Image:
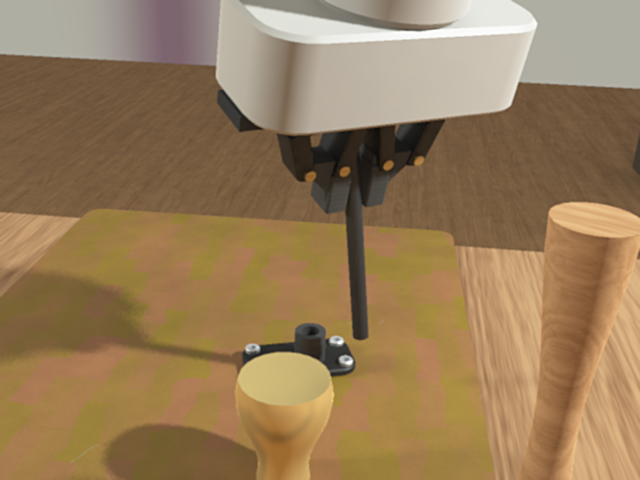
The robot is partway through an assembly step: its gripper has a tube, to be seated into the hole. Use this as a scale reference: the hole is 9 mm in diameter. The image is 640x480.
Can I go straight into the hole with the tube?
Not yet. Tilt the tube's upper end 6° right and 3° farther from the camera, pivoting on its tip. Move the tube 23.7 mm left and 13.0 mm farther from the camera. Then guide it straight in.

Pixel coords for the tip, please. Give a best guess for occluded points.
[360, 335]

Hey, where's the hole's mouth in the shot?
[310, 330]

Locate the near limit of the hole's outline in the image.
[309, 335]

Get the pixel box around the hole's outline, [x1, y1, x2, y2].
[301, 326, 319, 335]

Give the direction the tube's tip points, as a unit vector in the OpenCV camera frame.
[0.07, 0.89, 0.45]

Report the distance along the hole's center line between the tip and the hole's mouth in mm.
6.5 mm

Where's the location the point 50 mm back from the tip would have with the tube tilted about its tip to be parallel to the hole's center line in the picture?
[366, 236]

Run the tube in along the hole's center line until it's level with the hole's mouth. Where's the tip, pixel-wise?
[359, 347]
